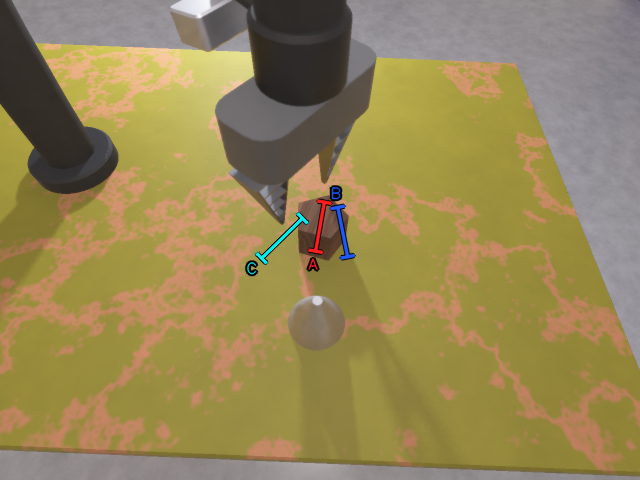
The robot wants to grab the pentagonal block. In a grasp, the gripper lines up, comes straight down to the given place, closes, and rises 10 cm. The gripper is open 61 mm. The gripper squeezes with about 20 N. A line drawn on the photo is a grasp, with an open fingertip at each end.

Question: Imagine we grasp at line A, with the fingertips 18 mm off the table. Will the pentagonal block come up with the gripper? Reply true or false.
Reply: true
